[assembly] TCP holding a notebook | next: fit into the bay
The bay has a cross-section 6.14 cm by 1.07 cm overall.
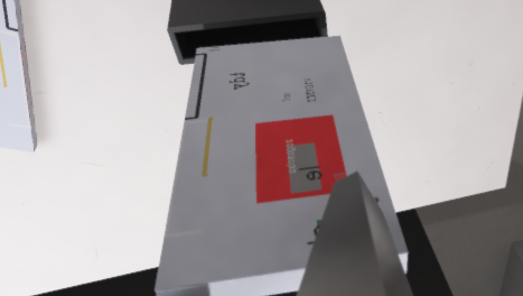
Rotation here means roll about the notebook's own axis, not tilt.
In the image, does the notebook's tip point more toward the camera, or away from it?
Away
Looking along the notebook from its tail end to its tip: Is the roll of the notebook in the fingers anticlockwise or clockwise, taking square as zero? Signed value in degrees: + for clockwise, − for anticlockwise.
27
